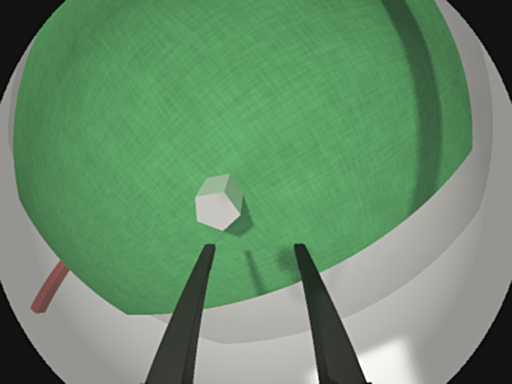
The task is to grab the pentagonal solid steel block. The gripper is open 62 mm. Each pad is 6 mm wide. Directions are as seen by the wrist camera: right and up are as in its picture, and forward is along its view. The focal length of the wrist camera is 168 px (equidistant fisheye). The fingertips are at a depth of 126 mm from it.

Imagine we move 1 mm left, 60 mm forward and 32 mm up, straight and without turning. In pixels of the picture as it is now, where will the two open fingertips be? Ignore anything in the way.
(226, 200) and (282, 200)

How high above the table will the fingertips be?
14 mm

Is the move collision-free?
No.

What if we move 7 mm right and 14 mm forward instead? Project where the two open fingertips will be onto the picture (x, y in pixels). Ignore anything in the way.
(226, 241) and (297, 240)

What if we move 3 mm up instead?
(215, 242) and (294, 242)

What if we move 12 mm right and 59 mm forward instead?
(238, 229) and (293, 229)

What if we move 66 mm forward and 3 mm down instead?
(228, 230) and (281, 230)
